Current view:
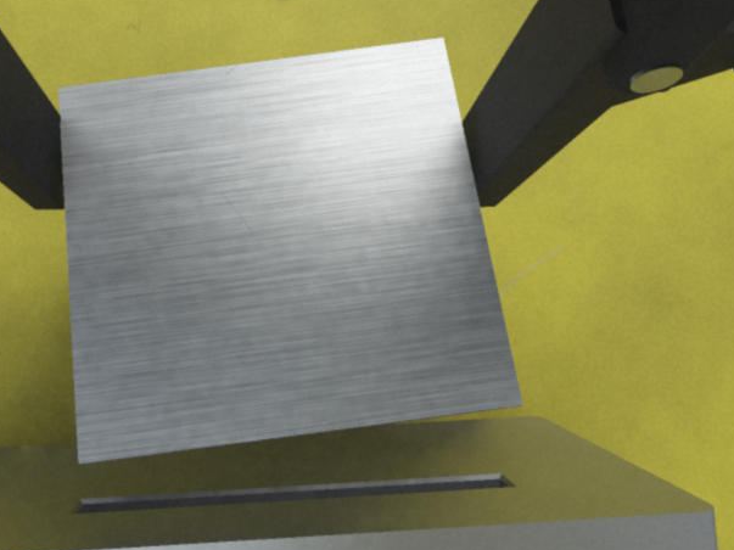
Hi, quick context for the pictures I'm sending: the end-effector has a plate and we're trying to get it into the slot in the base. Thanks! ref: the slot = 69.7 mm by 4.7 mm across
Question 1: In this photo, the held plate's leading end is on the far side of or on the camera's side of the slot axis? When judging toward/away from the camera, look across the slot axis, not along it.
camera's side

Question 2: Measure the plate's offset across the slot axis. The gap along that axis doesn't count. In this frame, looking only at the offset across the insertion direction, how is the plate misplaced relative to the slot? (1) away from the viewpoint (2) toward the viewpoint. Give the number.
2

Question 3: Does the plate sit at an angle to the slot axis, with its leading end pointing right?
yes

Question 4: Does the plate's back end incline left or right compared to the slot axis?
left

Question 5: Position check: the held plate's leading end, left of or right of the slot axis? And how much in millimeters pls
1.7 mm right

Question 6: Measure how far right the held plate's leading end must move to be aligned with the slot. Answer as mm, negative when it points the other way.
-1.7

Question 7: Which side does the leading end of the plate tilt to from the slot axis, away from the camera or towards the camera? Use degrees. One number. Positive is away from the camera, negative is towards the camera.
-9

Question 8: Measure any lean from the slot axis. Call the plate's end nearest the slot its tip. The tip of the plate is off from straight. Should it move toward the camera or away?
away

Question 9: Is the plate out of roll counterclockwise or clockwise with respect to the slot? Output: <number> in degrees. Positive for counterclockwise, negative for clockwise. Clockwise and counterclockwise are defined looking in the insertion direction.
-2

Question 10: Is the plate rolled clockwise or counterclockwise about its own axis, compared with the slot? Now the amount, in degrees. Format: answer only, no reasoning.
2° clockwise

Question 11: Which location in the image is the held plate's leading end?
[300, 433]

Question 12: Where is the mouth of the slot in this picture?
[293, 493]

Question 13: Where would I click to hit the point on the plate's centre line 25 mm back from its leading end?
[279, 277]

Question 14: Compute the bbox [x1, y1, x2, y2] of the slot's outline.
[73, 475, 511, 512]

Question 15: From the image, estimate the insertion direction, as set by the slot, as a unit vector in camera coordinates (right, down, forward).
[0.05, 1.00, -0.06]

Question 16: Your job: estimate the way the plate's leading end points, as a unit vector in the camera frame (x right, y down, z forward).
[0.13, 0.97, -0.21]

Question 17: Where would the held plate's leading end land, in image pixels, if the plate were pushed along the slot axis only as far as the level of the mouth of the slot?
[304, 501]

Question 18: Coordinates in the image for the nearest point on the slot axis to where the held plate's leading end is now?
[290, 428]
